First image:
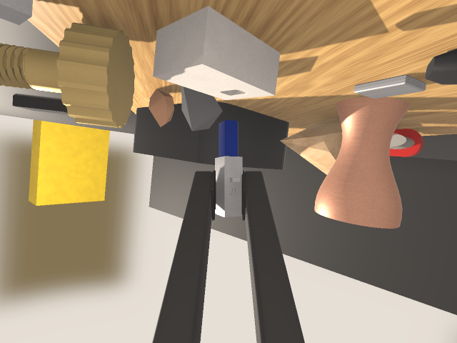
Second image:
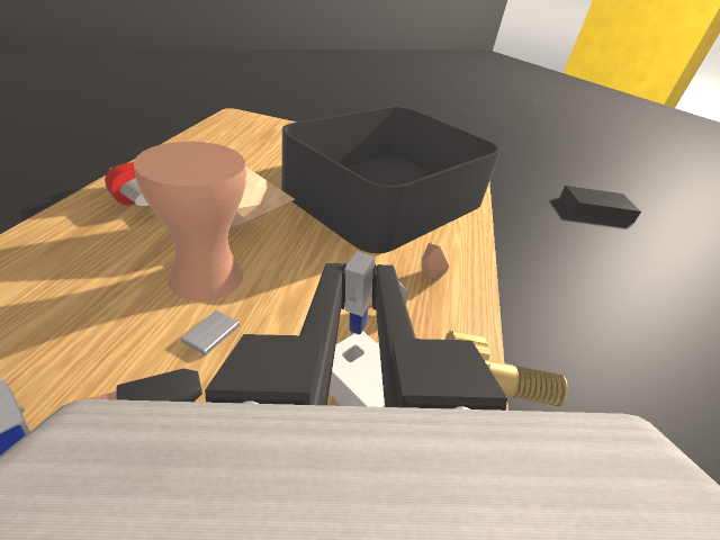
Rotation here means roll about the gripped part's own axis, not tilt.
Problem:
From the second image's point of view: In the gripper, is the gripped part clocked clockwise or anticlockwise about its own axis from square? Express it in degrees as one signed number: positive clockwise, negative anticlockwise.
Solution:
23

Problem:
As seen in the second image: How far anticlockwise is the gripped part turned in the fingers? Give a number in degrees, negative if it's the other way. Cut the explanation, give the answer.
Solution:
-23
